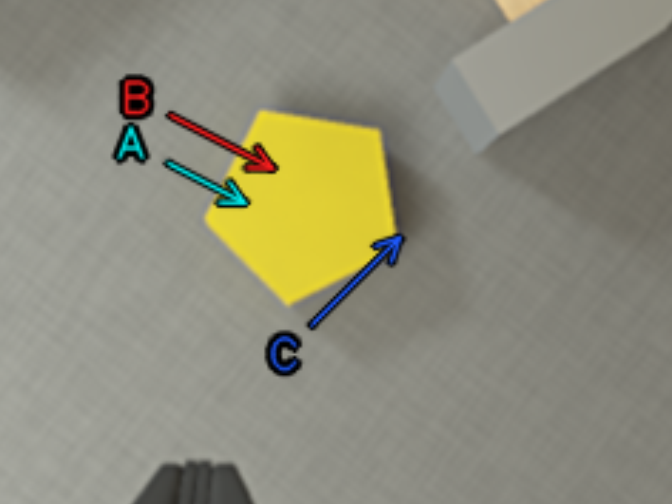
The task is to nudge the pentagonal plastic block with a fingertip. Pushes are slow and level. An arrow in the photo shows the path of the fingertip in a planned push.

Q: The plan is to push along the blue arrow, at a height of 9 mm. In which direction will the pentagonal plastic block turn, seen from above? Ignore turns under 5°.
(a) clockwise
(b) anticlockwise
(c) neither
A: b
